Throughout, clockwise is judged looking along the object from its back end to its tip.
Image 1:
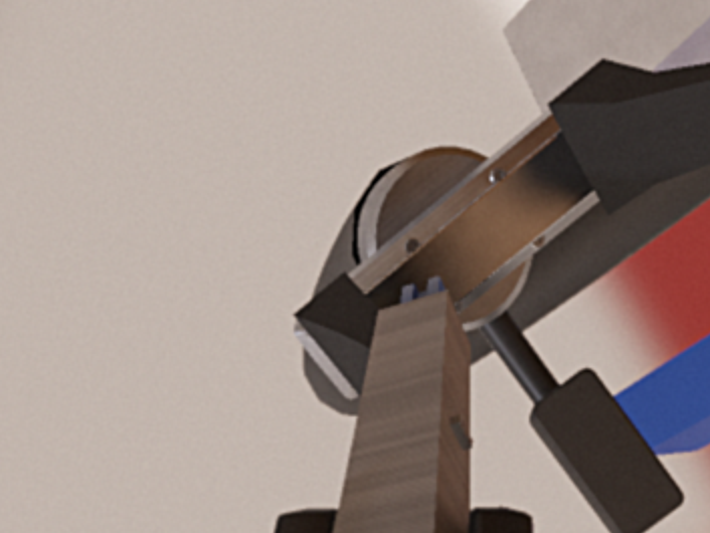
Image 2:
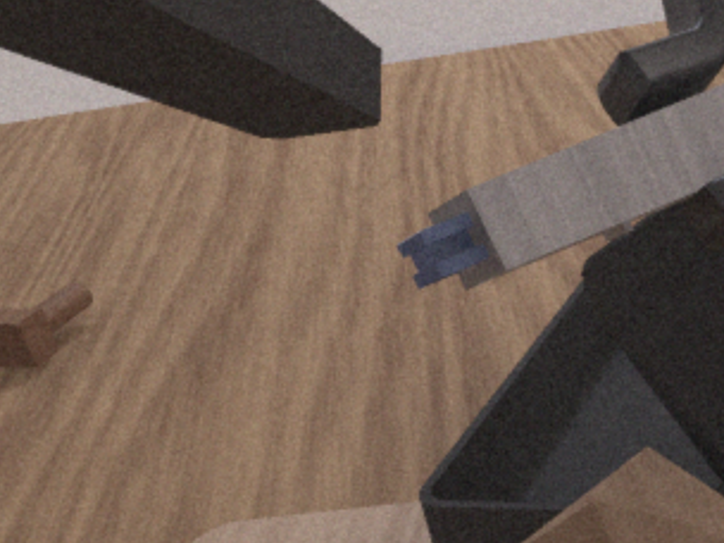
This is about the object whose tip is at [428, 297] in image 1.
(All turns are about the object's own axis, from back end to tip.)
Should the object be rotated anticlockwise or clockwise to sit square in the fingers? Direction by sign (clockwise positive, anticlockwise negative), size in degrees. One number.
17
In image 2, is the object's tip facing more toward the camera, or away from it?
Toward
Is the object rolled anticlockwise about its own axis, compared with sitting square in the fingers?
Yes
